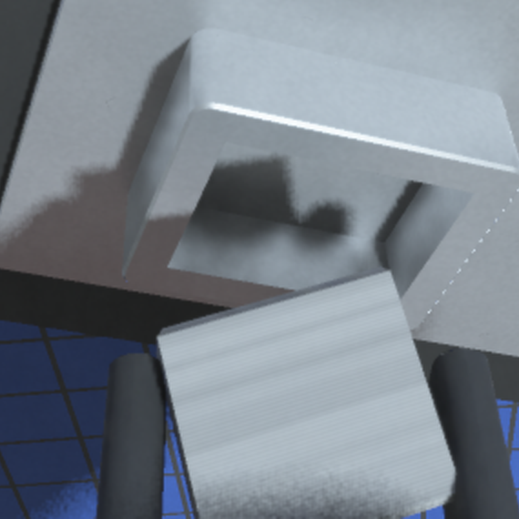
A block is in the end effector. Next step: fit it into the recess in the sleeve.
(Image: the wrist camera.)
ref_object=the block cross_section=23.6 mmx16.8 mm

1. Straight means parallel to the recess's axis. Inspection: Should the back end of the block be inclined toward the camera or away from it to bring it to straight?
The back end should be inclined 29° toward the camera.

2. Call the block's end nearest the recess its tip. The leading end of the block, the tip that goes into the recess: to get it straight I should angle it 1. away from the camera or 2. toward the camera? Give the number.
1

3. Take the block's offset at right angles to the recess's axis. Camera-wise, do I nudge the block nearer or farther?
farther

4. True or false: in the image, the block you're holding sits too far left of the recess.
True

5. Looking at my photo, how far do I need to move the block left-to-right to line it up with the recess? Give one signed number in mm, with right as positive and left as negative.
+6.2 mm

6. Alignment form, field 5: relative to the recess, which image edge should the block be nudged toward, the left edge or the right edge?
Right edge

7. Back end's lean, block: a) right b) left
a

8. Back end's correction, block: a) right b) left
b

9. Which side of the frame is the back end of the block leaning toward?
Right
